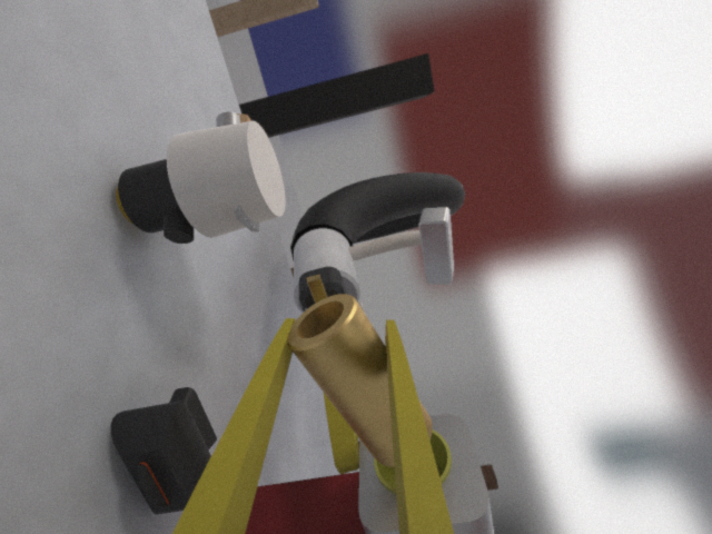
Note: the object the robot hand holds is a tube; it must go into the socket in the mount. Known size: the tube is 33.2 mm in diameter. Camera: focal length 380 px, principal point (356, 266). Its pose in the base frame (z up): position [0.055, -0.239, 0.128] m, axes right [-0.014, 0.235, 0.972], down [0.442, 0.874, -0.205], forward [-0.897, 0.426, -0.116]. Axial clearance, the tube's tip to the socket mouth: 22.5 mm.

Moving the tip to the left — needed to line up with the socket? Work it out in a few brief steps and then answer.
Tip at (400, 433), socket at (411, 456)
Gap along the axis ≈ 22.5 mm
Pushed straight in, it lands at (408, 464)
Its miss has a component of 4.9 px to the left
Scale that way ≈ 1.94 px/mm
Offset = 4.9 / 1.94 = 2.5 mm
Answer: no
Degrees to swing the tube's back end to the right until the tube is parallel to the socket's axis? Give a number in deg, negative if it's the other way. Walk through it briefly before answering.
Tip at (400, 433)
50 mm back along its center line: (350, 362)
If it were straight, that would be at (378, 352)
The difference has a component of 29.9 px to the left
At about 2.31 px/mm, that's 29.9 / 2.31 = 12.9 mm
Its back end leans asin(12.9 / 50) = 15° that way, so its tip points to the right
Answer: 15
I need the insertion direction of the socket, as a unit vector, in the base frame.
[0.02, 1.00, 0.00]
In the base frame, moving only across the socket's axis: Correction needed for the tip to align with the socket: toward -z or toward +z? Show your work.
Move to the right ≈ 2.5 mm, along [-0.12, 0.00, 0.99]
Move further from the camera ≈ 4.1 mm, along [-0.99, 0.02, -0.12]
z: 2.5 × 0.99 + 4.1 × -0.12 = 2.0 mm
Answer: +z
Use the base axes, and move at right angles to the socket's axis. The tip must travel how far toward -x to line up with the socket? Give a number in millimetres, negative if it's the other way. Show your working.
Move to the right ≈ 2.5 mm, along [-0.12, 0.00, 0.99]
Move further from the camera ≈ 4.1 mm, along [-0.99, 0.02, -0.12]
x: 2.5 × -0.12 + 4.1 × -0.99 = -4.4 mm
Answer: 4.4
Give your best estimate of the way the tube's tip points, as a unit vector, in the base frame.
[0.00, 0.97, 0.26]
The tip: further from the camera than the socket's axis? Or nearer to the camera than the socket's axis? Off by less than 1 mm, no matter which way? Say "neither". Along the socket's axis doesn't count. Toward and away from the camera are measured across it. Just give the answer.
nearer
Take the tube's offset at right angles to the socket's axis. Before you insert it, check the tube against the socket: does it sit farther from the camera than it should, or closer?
Closer
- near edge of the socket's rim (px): (420, 489)
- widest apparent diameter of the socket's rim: 71 px
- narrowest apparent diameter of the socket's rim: 62 px
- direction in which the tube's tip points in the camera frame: [0.48, 0.79, 0.38]
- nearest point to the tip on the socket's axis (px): (403, 425)
